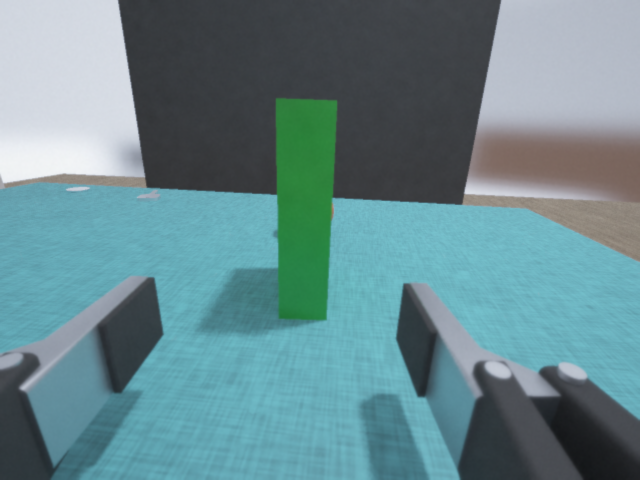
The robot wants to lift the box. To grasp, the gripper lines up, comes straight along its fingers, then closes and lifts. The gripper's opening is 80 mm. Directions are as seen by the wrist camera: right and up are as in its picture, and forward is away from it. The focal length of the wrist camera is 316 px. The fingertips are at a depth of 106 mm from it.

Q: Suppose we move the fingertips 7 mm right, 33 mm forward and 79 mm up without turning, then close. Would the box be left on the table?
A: No
